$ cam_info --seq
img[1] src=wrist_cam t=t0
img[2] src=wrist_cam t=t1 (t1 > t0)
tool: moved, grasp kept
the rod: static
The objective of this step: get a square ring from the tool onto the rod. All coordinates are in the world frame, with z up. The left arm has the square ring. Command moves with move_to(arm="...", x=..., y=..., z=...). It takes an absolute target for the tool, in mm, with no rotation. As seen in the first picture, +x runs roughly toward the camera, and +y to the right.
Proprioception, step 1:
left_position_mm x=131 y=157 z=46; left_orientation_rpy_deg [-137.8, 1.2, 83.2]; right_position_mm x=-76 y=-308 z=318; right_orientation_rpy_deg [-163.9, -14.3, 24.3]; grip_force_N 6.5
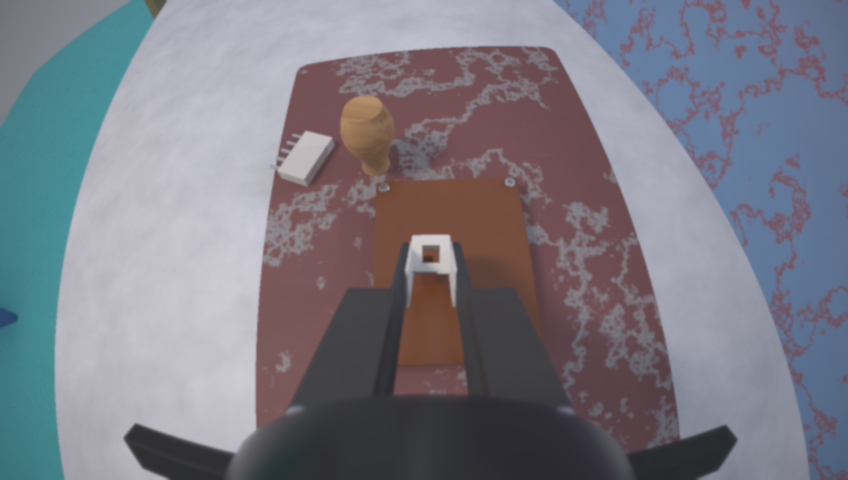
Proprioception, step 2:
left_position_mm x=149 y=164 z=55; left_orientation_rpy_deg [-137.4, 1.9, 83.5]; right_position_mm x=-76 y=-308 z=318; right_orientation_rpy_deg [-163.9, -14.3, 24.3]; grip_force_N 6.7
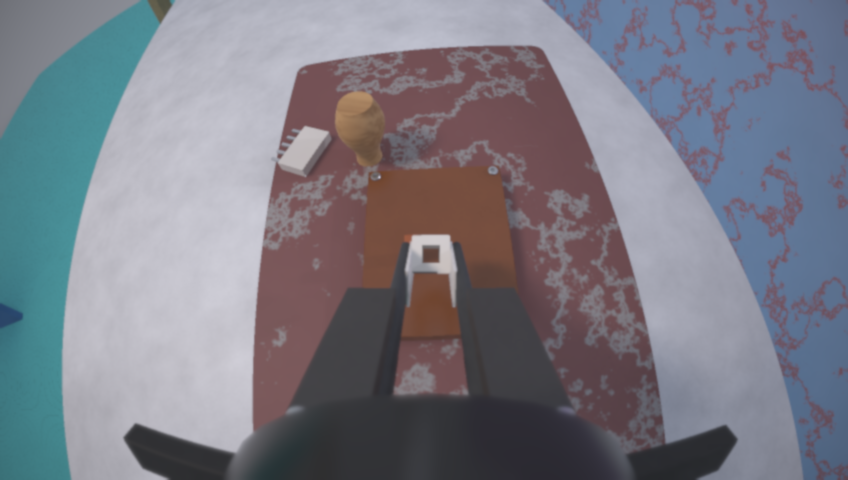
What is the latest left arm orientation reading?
[-137.4, 1.9, 83.5]
